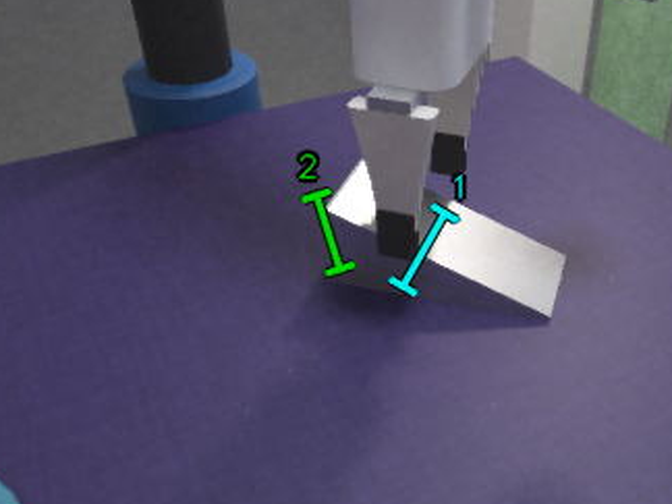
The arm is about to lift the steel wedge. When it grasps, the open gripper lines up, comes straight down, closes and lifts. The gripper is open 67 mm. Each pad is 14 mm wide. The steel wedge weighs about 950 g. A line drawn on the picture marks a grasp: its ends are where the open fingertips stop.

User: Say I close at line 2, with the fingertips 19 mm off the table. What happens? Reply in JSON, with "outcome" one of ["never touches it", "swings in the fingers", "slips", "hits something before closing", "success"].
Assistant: {"outcome": "slips"}
